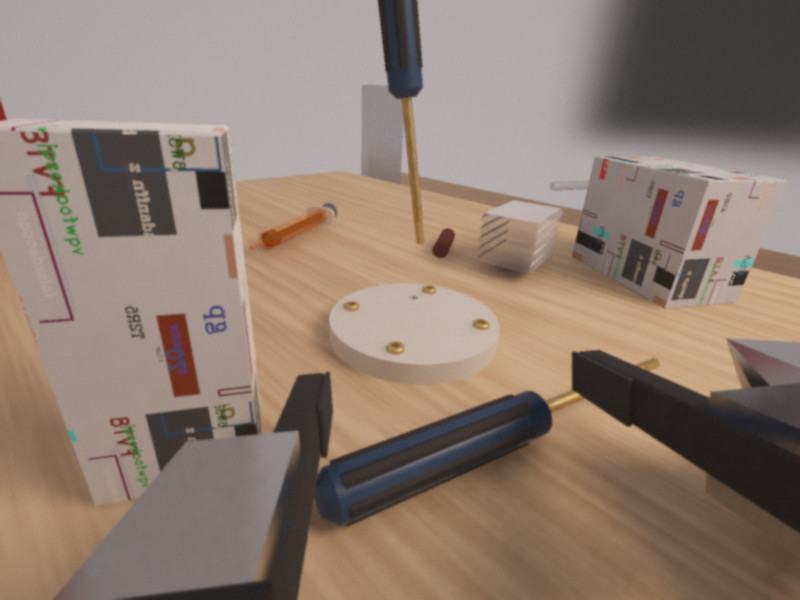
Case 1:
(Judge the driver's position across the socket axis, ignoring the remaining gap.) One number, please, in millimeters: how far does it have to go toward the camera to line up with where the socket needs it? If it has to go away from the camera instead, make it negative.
+3.9 mm
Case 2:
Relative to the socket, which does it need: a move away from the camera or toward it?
toward
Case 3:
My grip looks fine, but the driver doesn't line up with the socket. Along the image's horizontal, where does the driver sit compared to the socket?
To the right of it.
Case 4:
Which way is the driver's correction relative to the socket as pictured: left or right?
Left
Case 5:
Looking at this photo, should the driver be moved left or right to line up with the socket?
It should be moved left.
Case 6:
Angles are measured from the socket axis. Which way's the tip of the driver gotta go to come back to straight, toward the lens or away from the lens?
Away
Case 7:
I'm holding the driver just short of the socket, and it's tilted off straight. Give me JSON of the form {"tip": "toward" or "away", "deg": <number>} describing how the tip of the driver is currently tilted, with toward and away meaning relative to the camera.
{"tip": "toward", "deg": 1.7}
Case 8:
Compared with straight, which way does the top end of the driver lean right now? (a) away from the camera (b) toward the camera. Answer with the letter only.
a
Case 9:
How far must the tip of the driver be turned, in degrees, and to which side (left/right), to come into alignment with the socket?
9.2 degrees, left
